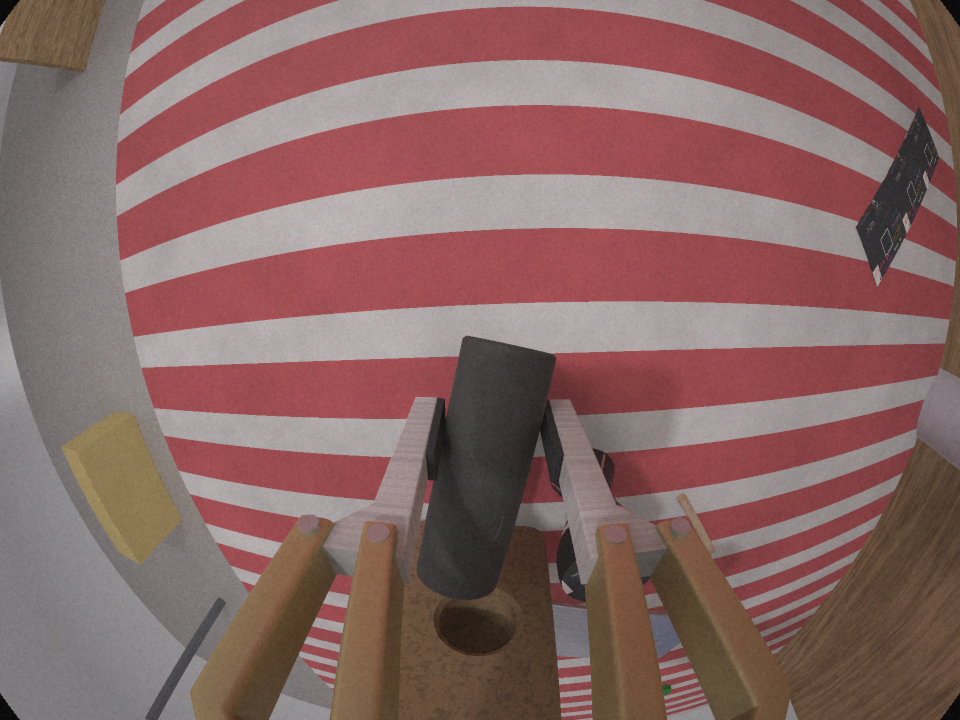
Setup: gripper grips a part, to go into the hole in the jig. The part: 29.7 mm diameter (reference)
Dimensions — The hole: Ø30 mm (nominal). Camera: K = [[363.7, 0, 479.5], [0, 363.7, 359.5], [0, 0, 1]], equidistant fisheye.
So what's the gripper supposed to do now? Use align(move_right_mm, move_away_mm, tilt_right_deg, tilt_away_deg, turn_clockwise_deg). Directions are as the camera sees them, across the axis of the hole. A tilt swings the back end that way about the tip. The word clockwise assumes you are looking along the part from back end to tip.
align(7.8, -8.9, -11, -16, 0)
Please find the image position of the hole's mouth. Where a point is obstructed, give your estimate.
(478, 618)
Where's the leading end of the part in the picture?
(457, 574)
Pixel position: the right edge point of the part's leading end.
(497, 579)
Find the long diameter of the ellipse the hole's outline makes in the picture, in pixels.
79
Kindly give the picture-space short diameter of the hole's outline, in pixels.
62
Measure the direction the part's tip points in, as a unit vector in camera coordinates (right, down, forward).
[-0.21, 0.98, 0.04]
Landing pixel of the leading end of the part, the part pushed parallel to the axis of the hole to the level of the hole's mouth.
(458, 600)
